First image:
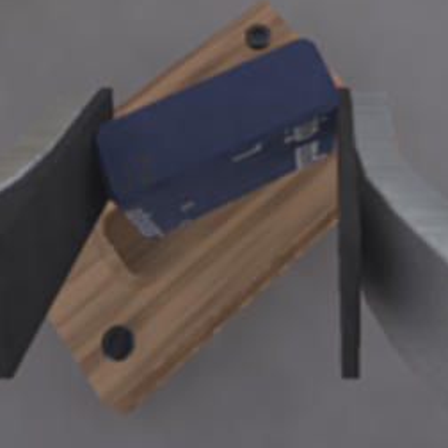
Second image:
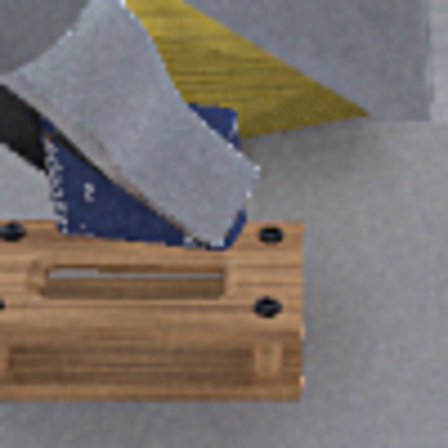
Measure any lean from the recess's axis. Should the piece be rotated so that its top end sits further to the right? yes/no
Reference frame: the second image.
yes
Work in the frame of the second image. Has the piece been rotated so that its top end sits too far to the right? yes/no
no
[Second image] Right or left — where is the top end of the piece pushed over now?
It is pushed over to the left.
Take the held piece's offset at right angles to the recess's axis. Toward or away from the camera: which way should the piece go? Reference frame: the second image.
Away from the camera
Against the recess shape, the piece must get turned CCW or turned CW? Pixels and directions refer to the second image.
CCW
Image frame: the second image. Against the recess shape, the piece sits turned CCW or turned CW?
CW
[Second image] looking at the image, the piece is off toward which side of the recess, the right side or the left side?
the right side
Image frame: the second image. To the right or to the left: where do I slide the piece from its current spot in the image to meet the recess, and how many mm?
To the left, 3 mm
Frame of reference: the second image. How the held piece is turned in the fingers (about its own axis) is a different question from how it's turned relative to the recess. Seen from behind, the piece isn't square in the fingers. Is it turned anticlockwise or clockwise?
anticlockwise
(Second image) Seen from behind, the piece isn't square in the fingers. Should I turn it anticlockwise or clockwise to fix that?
clockwise
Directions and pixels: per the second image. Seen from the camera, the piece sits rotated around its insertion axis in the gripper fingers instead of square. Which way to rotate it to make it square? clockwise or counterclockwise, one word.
clockwise
